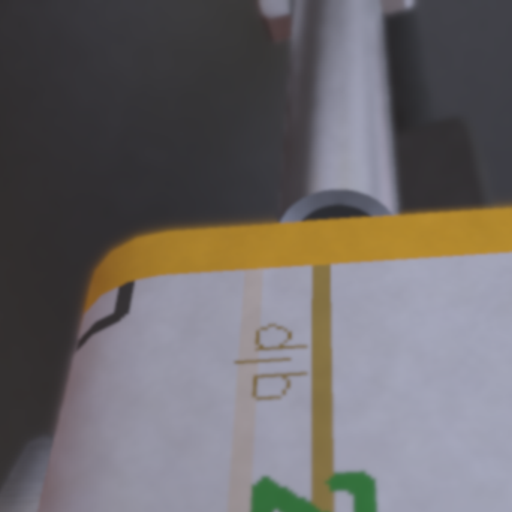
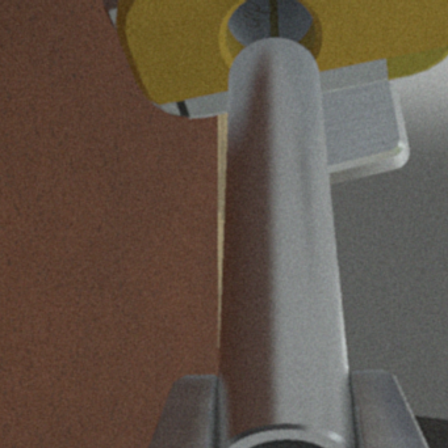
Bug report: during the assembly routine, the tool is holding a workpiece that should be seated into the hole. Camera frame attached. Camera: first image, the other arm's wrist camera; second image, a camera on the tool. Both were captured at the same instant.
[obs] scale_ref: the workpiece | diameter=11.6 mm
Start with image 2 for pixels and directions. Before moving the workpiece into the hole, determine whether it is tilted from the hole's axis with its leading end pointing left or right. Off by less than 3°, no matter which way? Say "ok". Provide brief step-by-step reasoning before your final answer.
Leading end at [273, 80]
50 mm back along its center line: [283, 384]
If it were straight, that would be at [286, 408]
The difference has a component of 2.3 px left
At about 11.08 px/mm, that's 2.3 / 11.08 = 0.2 mm
Its rear end leans asin(0.2 / 50) = 0° that way
=> ok

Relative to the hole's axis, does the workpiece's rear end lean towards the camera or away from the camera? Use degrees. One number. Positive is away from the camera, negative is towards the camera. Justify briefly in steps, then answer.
If it were straight, the workpiece would be seen about 35° from end-on
It's seen about 31° from end-on
Its rear end leans 35 - 31 = 4° towards the camera, so its leading end points away from the camera
=> -4
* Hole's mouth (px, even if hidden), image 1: [336, 312]
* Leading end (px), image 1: [338, 242]
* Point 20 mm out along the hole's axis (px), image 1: [333, 172]
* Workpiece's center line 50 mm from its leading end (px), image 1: [337, 16]
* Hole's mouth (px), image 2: [270, 40]
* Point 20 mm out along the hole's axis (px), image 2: [274, 134]
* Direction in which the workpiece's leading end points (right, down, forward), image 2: [0.01, -0.76, 0.65]
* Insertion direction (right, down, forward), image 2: [0.00, -0.81, 0.59]
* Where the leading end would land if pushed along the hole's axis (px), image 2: [272, 38]
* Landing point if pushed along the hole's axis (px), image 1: [340, 313]
